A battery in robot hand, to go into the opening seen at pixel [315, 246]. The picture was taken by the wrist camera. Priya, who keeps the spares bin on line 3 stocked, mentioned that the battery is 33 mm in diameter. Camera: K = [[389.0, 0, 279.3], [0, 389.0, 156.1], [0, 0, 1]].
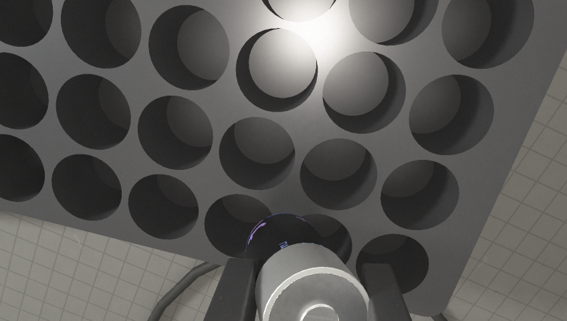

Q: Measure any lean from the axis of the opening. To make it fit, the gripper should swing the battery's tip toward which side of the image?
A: Right
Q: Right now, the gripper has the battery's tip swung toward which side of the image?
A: Left
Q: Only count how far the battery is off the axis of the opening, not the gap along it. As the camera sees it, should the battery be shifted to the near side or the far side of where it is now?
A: the far side
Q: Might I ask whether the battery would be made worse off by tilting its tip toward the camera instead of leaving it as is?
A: No
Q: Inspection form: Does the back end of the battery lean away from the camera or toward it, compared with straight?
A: The back end leans 12° toward the camera.
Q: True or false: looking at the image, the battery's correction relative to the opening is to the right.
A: True
